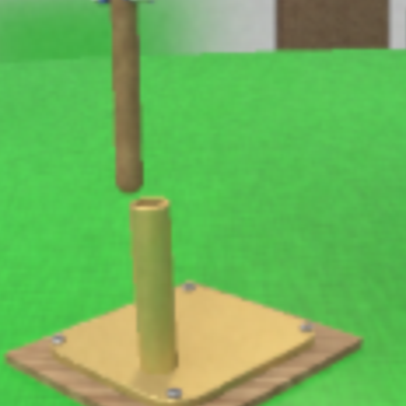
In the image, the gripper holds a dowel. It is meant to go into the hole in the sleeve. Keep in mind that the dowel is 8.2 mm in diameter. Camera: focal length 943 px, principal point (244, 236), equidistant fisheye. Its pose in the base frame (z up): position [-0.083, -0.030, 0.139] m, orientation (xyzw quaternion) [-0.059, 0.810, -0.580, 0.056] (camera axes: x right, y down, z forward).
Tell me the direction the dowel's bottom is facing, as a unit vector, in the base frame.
[-0.03, 0.18, -0.98]
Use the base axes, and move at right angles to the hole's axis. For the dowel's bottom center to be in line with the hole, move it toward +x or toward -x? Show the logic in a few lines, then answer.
Move to the right ≈ 5.5 mm, along [-0.96, -0.28, 0.00]
Move away from the viewer ≈ -6.5 mm, along [0.28, -0.96, 0.00]
x: 5.5 × -0.96 + -6.5 × 0.28 = -7.1 mm
Answer: -x
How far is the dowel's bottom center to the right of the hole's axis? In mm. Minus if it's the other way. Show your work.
Bottom at (130, 194), hole at (149, 202)
Gap along the axis ≈ 1.1 mm
Pushed straight in, it lands at (130, 197)
Its miss has a component of 18.7 px to the left
Scale that way ≈ 3.39 px/mm
Offset = 18.7 / 3.39 = 5.5 mm
Answer: -5.5
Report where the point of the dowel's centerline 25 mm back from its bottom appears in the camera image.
(127, 110)
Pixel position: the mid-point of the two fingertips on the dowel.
(127, 3)
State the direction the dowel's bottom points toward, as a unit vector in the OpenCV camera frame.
[0.02, 0.99, 0.14]
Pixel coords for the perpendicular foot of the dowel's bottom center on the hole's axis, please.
(149, 199)
